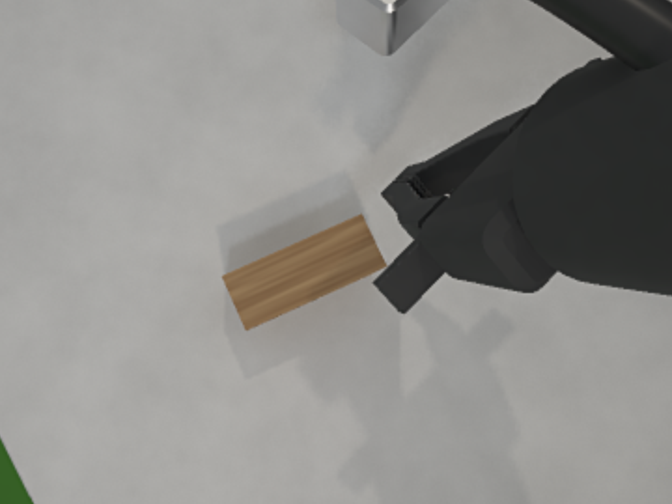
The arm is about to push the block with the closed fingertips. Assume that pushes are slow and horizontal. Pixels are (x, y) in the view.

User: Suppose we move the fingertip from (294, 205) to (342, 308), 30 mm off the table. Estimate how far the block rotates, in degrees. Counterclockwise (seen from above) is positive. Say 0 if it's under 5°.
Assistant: -59
